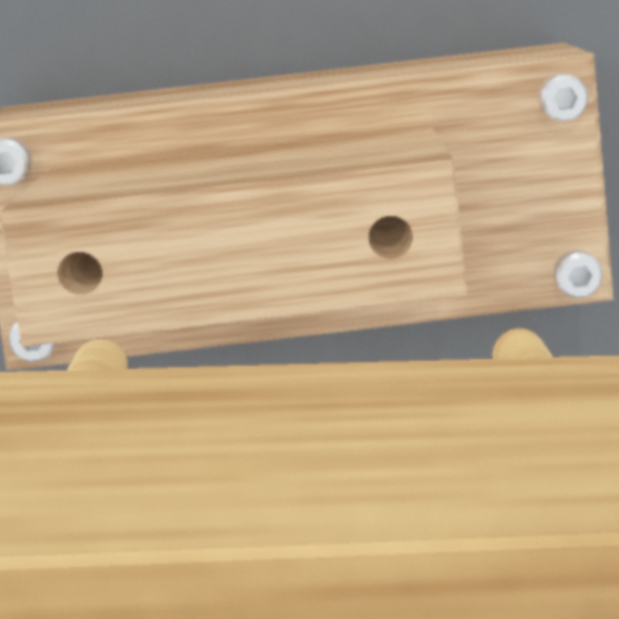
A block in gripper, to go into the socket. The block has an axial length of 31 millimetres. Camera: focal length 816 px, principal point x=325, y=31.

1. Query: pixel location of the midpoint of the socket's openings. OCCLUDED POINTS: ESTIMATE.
x=235, y=255
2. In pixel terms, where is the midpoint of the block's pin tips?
x=312, y=356
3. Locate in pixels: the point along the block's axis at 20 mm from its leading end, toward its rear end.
x=323, y=497
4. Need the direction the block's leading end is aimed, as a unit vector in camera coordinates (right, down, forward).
[-0.05, -0.08, 1.00]
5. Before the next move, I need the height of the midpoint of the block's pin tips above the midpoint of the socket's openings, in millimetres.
25.0
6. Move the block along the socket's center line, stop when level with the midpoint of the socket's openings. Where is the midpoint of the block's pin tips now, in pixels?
x=311, y=254
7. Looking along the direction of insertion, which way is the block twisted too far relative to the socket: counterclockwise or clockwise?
clockwise
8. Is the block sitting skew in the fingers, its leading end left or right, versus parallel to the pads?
Left
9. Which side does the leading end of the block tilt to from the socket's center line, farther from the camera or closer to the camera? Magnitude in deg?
1.6 degrees farther
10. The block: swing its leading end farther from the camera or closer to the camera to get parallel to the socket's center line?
Closer
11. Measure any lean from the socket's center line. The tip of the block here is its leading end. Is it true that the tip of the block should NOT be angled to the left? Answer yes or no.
yes
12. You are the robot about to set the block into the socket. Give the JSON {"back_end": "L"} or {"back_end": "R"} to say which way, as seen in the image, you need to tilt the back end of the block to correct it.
{"back_end": "L"}
